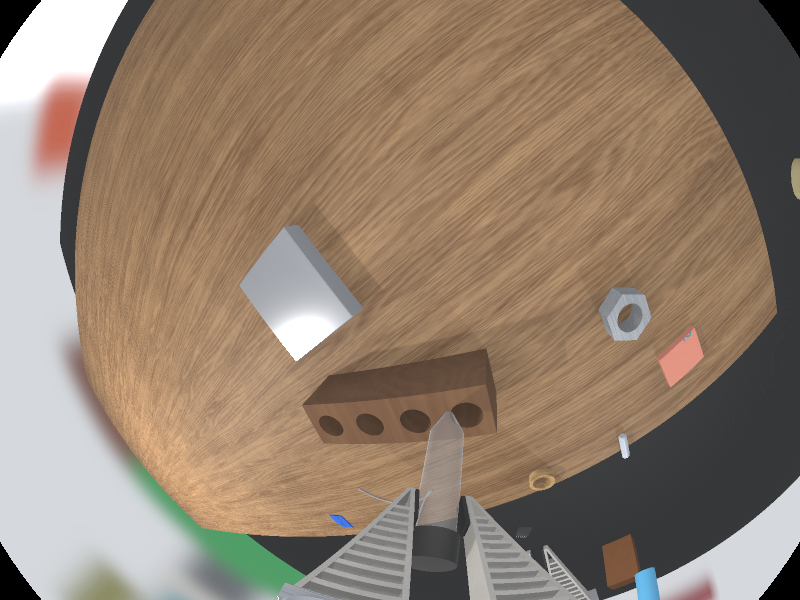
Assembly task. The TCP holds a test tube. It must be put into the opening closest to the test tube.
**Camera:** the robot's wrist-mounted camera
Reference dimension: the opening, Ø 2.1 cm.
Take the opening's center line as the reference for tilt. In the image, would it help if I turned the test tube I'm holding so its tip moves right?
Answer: Yes
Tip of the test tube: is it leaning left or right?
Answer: Left.
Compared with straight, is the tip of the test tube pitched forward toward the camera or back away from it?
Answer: The tip is pitched forward toward the camera.
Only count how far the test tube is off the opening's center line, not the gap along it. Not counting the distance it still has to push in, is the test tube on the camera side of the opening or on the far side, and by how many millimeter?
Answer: On the camera side, 2 mm.
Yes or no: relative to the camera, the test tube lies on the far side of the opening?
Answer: No
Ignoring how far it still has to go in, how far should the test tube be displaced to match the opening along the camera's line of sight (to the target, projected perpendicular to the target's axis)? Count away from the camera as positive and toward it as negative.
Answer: +2 mm
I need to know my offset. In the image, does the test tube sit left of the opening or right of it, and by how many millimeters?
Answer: Left of it, 11 mm
